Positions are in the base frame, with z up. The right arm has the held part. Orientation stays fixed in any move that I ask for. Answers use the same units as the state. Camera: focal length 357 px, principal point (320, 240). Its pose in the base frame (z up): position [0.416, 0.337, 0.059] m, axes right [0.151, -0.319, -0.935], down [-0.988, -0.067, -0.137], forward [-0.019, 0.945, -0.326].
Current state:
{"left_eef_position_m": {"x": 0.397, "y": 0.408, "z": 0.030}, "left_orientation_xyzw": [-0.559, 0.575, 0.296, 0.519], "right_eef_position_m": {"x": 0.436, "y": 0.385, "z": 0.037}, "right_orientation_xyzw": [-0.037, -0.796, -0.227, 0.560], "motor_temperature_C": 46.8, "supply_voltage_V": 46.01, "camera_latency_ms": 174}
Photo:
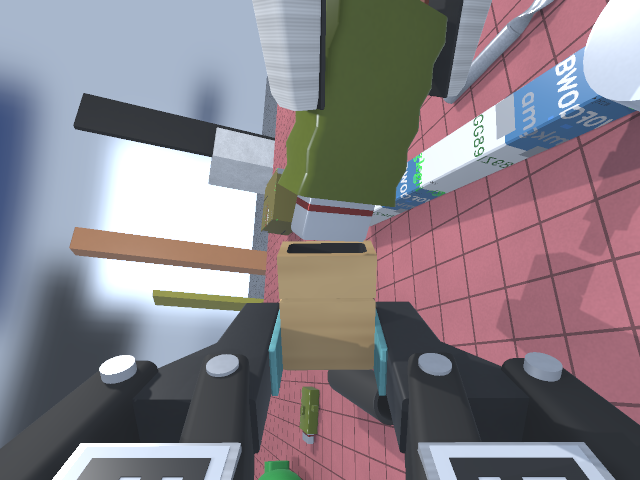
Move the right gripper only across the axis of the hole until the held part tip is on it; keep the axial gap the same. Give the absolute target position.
{"x": 0.438, "y": 0.391, "z": 0.036}
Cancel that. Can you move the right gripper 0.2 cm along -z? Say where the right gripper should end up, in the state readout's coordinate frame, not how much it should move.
{"x": 0.436, "y": 0.385, "z": 0.035}
